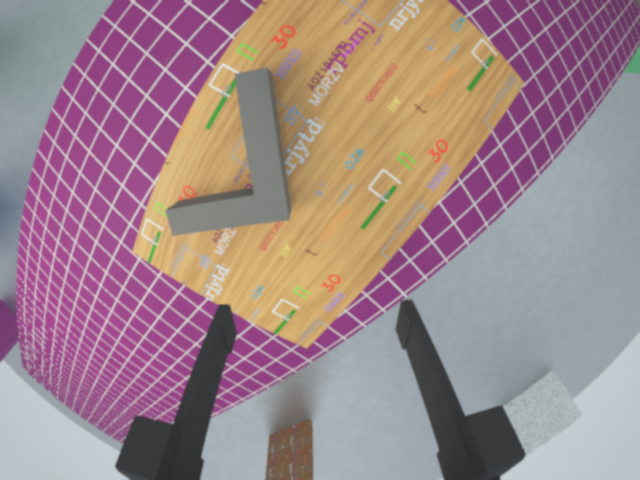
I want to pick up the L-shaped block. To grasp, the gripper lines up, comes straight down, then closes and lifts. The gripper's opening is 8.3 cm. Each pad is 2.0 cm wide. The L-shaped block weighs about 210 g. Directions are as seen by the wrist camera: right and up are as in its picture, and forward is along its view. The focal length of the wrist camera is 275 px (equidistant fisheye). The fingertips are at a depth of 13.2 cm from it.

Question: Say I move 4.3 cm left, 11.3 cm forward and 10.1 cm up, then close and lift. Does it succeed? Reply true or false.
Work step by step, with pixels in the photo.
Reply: Open fingertips: [227, 174] and [316, 170]
Their height above the table: 2.8 cm
Way in: clear.
The fingers overlap it by 0.7 cm from their tips.
Width at the pads: 3.0 cm
Once gripped, the pads press on it head-on.
Weight: about 210 g
Center of mass: [242, 173], 2.6 cm horizontally from the middle of where it's gripped
The pads can hold that.
Answer: true
